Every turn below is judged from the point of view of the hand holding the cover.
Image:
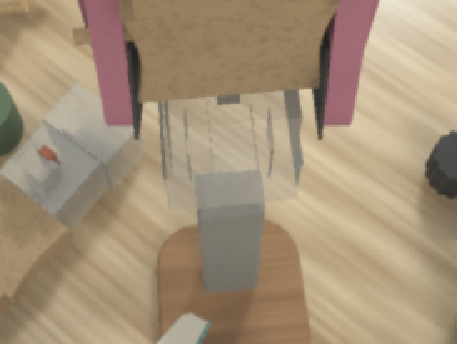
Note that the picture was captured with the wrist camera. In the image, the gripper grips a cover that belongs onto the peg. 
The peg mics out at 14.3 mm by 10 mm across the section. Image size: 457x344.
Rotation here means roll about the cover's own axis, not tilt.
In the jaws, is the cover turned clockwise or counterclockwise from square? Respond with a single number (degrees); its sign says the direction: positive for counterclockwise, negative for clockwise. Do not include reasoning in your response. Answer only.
5
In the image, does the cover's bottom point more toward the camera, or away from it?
Away
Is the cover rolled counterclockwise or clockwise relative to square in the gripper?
Counterclockwise
